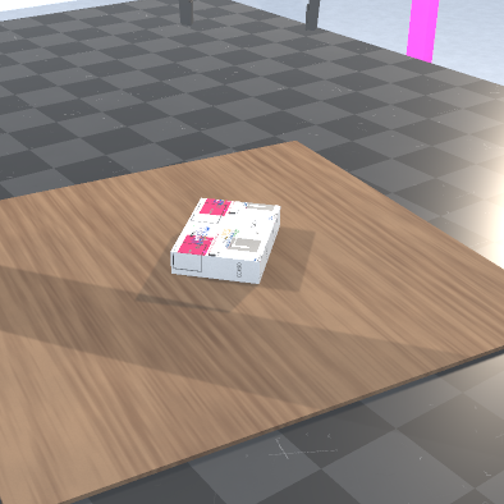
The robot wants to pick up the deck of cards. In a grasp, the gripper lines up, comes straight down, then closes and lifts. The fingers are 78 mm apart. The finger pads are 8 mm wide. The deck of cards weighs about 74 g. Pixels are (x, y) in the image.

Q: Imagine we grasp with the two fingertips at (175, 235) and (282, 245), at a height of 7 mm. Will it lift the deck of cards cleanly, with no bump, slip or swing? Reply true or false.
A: true
